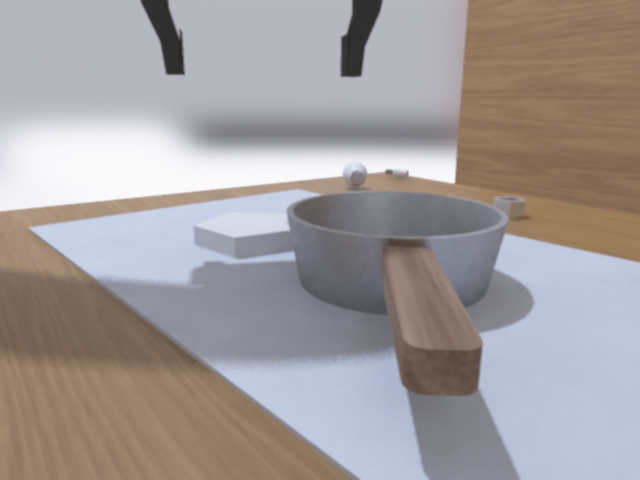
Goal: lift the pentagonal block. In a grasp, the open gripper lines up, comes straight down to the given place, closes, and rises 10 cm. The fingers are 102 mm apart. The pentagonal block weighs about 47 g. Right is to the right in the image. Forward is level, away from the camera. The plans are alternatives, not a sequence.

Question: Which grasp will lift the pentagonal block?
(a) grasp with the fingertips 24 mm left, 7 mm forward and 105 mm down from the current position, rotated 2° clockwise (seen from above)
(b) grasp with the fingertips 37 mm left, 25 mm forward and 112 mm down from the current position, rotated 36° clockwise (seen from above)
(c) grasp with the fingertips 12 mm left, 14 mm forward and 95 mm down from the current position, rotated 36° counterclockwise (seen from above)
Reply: (a)
